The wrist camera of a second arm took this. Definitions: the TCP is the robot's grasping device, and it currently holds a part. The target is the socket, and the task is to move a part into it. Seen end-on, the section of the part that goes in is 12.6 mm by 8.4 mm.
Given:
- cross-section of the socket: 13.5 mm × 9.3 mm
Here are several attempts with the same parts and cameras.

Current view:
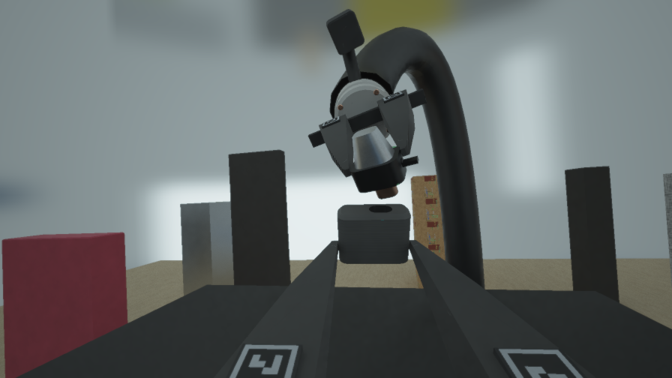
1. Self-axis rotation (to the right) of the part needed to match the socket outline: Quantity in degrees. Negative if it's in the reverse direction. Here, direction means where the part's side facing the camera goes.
16
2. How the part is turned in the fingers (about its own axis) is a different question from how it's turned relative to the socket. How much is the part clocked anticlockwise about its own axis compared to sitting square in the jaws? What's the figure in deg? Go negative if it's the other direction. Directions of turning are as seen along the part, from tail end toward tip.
-16
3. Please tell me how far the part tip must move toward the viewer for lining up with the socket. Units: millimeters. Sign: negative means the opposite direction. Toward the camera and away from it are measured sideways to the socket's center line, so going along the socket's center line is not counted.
3.2
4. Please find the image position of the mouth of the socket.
(380, 209)
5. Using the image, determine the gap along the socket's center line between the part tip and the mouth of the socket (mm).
7.7 mm

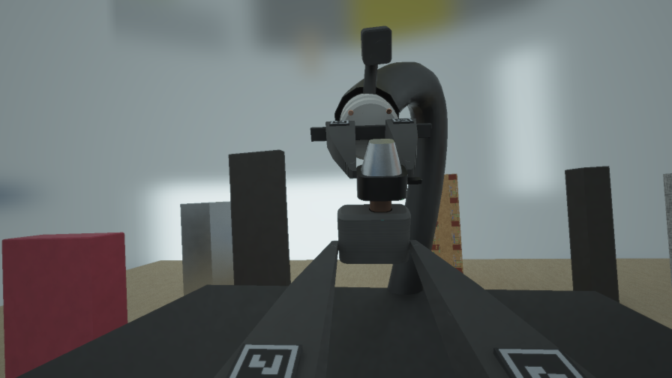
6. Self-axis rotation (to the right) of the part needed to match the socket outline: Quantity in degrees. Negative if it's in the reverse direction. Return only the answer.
0
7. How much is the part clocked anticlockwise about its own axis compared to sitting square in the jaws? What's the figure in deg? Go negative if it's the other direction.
0
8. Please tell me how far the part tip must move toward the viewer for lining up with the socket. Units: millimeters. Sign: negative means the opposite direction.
0.0
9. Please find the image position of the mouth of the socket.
(380, 209)
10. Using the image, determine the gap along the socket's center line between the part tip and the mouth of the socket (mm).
0.1 mm

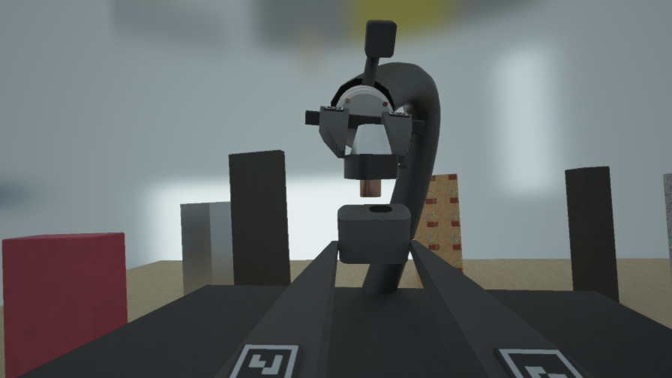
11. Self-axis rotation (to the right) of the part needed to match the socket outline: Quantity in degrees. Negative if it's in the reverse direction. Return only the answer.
-23
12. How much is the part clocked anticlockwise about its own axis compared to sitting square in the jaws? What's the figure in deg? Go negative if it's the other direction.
21
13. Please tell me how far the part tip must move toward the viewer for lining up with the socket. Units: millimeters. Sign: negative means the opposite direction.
-1.9
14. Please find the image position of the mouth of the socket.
(380, 209)
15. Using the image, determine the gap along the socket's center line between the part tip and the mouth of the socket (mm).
8.5 mm

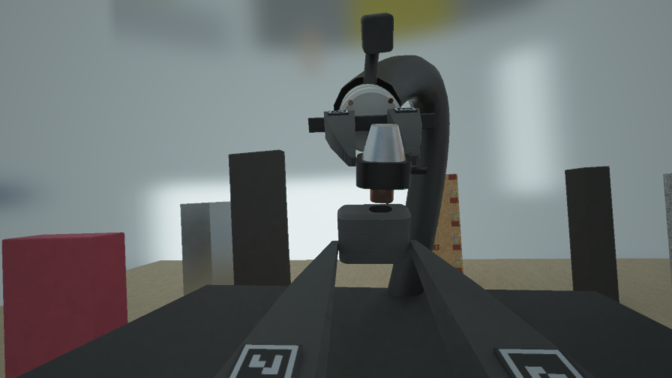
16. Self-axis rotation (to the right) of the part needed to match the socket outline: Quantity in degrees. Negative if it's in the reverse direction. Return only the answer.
4
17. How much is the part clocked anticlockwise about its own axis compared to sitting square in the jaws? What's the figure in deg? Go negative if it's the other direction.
-4
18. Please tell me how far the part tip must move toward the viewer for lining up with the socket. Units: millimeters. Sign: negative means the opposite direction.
-10.3
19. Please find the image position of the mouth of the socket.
(380, 209)
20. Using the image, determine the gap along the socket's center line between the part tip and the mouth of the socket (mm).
10.0 mm

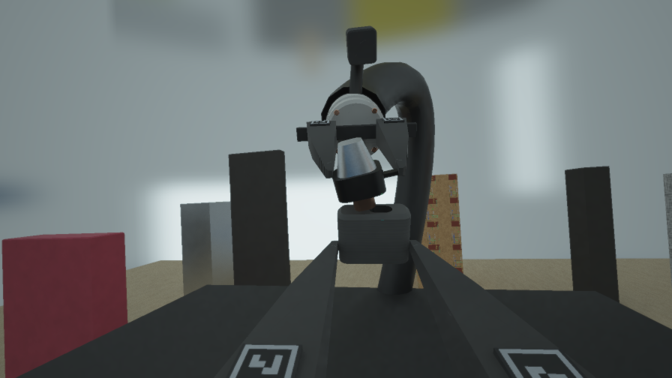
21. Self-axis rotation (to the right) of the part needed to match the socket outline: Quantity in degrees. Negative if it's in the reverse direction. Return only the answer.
-2
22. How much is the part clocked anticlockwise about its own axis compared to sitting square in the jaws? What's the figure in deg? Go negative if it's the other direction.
0
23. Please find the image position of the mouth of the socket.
(380, 209)
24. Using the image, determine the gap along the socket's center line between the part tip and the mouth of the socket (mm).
1.4 mm

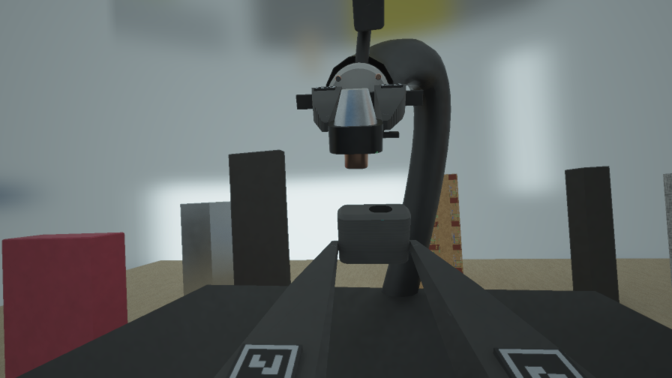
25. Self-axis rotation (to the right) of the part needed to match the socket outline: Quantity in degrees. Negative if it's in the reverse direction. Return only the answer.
2
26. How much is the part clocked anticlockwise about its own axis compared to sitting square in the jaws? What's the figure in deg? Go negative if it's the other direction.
0
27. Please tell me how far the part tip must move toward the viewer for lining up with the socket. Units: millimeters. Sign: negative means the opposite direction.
-3.4
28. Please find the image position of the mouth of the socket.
(380, 209)
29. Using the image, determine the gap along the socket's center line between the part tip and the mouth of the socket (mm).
26.9 mm

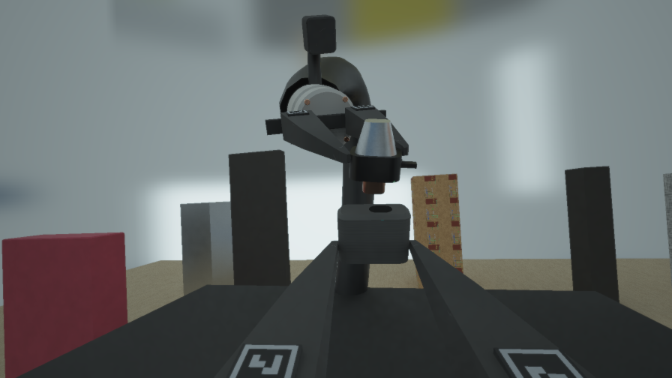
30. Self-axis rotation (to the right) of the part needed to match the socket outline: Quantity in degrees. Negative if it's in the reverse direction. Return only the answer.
6
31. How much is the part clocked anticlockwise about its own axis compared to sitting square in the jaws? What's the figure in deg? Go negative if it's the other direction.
-24
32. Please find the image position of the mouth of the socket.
(380, 209)
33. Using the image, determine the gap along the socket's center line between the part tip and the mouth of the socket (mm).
10.9 mm
